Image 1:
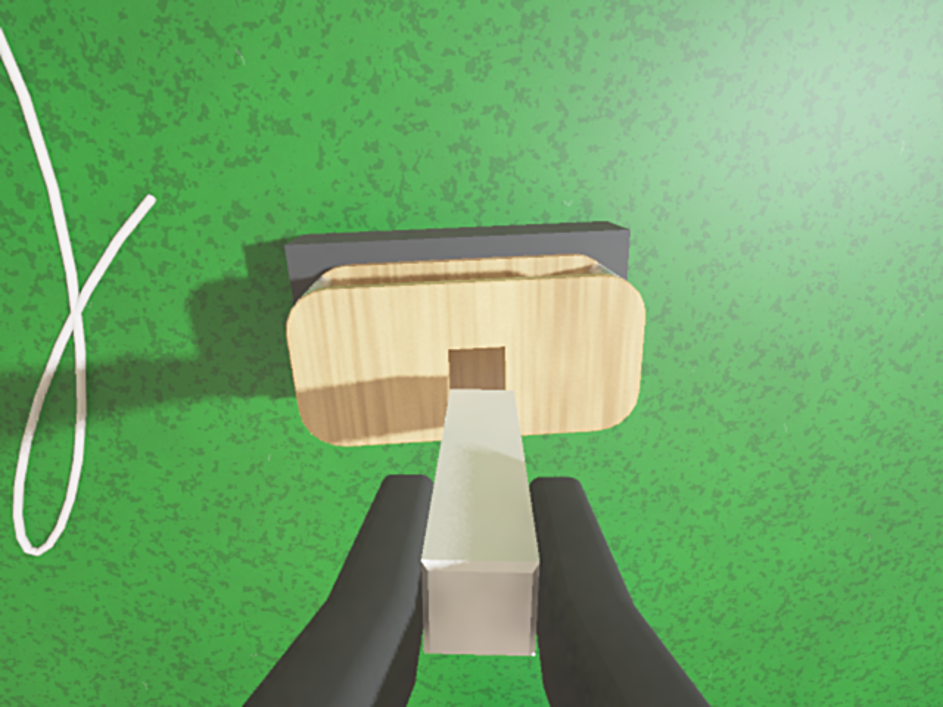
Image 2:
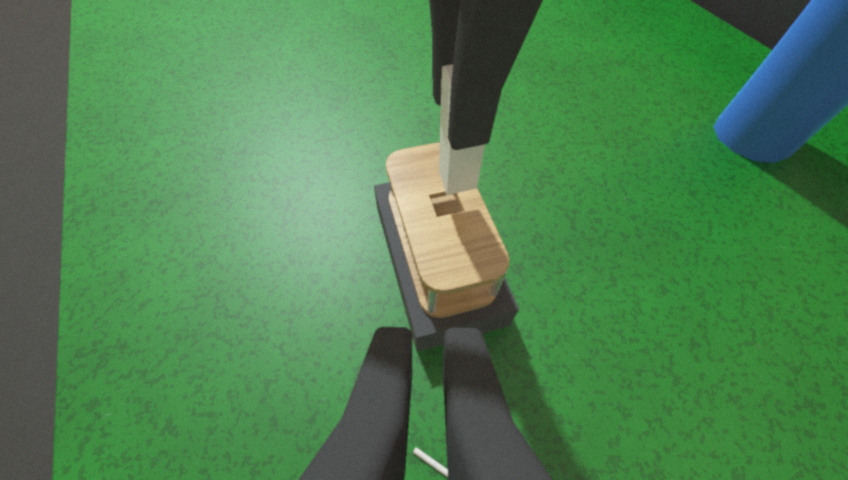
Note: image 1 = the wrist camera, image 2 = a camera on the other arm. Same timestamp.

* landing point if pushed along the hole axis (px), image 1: (477, 389)
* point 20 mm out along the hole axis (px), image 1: (482, 402)
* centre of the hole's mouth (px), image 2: (446, 202)
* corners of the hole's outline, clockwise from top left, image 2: (428, 194), (455, 189), (464, 210), (436, 217)
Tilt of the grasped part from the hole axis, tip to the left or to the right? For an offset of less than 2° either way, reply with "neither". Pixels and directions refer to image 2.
neither
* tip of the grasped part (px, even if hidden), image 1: (482, 417)
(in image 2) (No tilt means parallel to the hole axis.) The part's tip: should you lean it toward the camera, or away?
toward
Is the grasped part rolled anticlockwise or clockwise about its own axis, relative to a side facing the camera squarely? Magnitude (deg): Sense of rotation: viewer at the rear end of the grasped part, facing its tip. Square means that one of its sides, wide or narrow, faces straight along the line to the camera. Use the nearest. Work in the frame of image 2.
anticlockwise, 21°
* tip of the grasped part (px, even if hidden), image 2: (457, 180)
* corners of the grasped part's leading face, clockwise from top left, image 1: (454, 391), (510, 392), (508, 442), (454, 442)
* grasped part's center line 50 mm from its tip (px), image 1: (480, 527)
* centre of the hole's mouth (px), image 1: (477, 374)
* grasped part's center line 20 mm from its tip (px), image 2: (459, 157)
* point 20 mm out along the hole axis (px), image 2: (448, 180)
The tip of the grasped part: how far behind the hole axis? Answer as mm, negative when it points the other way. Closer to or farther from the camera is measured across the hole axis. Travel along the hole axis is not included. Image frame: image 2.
1.8
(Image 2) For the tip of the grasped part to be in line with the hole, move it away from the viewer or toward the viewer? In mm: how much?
toward, 1.8 mm
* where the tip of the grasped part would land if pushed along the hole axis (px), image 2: (454, 201)
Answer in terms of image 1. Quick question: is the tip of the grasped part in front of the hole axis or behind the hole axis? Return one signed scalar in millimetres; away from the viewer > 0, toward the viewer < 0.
5.1
